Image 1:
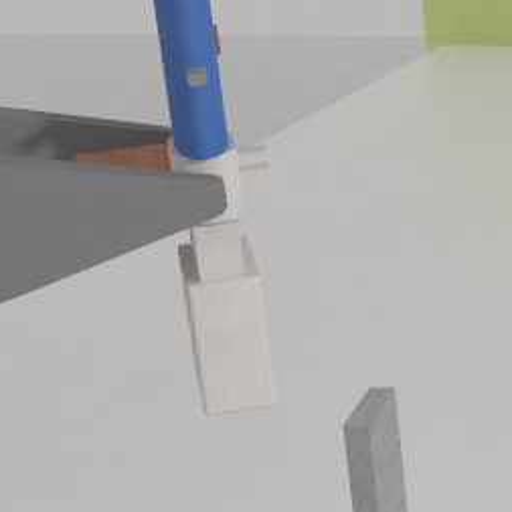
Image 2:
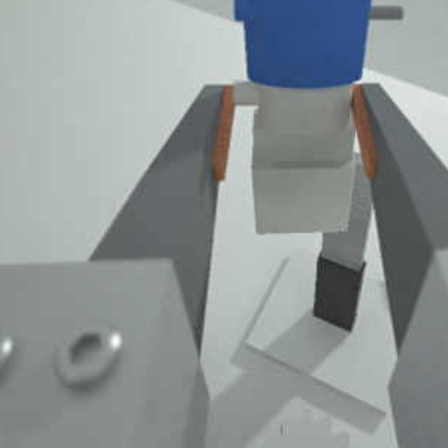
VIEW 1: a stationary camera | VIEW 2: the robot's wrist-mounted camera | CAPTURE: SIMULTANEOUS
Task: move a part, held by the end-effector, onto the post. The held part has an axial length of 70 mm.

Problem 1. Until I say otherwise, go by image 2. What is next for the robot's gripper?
Roll the part 26° clockwise, as seen from its tail end. Move the part 14 mm to the right and 23 mm away from the viewer. Then slide it straight on.
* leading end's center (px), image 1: [234, 385]
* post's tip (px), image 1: [369, 405]
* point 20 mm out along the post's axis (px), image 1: [357, 294]
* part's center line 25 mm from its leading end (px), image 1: [216, 250]
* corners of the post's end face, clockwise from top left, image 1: [370, 387], [394, 387], [368, 425], [342, 425]
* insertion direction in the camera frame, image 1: [0.06, 0.94, 0.32]
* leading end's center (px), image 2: [301, 214]
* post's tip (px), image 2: [355, 157]
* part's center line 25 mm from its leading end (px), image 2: [303, 144]
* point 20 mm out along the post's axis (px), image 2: [362, 105]
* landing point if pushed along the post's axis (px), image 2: [301, 215]
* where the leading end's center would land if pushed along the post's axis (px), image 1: [235, 388]
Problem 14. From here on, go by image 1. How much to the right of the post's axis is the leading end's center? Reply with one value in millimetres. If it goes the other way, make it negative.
-22
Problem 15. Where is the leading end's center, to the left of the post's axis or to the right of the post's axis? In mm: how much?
22 mm left
